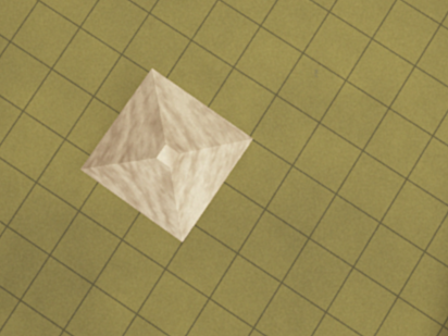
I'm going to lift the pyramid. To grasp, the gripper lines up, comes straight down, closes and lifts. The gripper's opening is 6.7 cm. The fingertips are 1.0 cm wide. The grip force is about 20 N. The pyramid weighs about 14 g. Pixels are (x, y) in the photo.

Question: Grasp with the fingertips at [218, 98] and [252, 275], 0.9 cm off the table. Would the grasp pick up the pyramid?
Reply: No.
